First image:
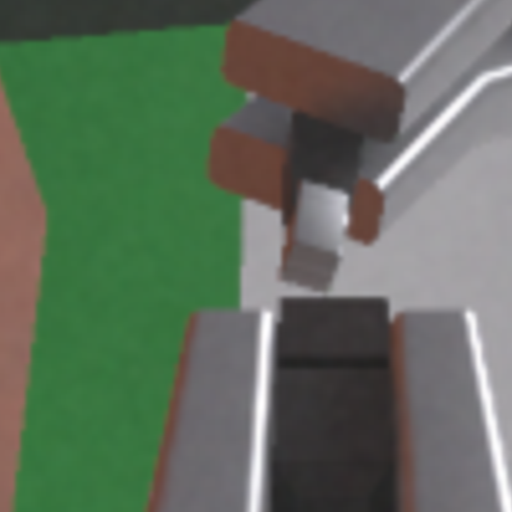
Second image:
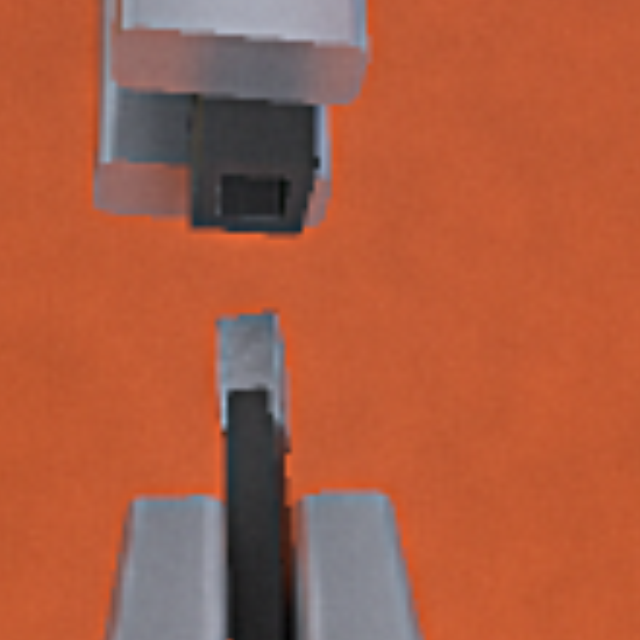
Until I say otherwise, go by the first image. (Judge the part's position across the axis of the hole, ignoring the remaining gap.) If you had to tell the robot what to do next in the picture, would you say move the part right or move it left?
I'd say move it right.

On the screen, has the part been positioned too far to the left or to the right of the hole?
It has been positioned too far to the left.

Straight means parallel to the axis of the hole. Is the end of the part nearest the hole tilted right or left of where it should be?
left
